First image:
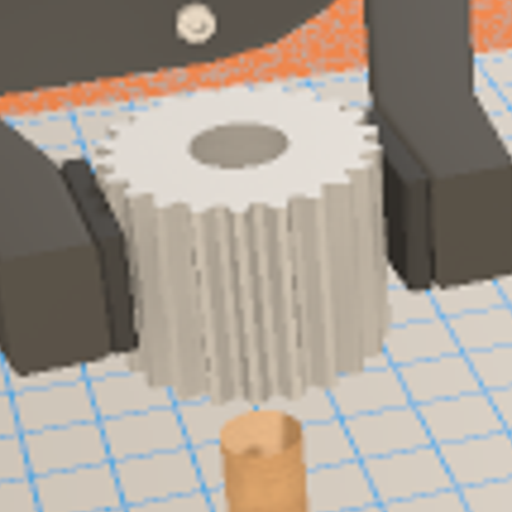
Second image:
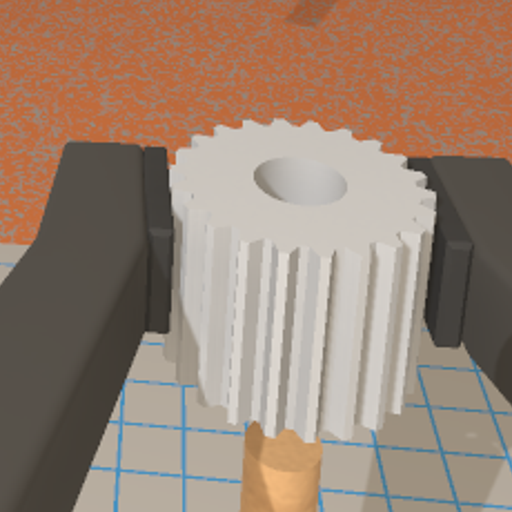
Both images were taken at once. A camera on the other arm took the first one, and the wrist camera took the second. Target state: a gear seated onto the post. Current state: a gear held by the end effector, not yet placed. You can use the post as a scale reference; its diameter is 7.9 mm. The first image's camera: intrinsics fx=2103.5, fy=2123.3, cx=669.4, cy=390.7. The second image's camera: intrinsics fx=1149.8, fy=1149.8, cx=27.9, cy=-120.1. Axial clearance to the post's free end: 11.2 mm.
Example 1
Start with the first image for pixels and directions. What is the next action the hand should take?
It's lined up and straight, so push it straight on.
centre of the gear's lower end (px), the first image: (256, 332)
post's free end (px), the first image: (261, 433)
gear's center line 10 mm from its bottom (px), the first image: (247, 237)
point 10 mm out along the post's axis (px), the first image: (253, 344)
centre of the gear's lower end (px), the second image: (286, 350)
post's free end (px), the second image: (283, 443)
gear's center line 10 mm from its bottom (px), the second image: (293, 263)
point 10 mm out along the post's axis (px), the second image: (289, 360)
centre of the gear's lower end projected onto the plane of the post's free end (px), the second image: (279, 442)
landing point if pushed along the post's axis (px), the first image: (265, 432)
